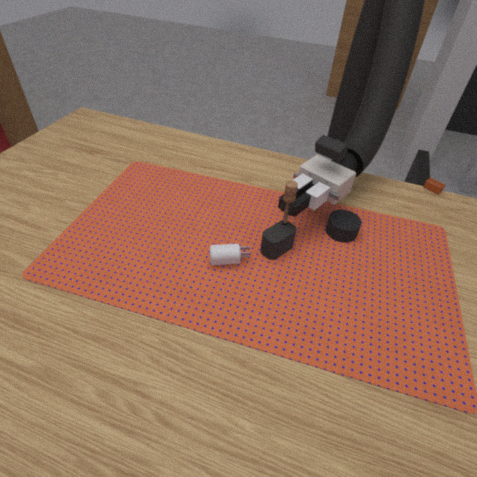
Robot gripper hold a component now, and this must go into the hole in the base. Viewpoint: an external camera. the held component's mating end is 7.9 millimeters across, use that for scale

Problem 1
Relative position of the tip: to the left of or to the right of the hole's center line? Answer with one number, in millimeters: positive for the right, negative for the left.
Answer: 0.1
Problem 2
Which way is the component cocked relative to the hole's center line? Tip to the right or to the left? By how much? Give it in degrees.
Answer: 0 degrees
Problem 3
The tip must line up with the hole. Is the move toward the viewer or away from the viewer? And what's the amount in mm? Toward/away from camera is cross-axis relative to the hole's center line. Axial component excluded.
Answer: Unclear from this view: probably between 2.0 mm toward and 9.0 mm away. A closer look or another angle would help.
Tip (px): (284, 223)
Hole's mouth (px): (284, 223)
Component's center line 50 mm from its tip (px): (289, 199)
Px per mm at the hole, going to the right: 0.6
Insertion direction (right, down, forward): [-0.04, 0.72, 0.70]
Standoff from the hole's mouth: 1.9 mm
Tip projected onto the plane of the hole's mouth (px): (284, 223)
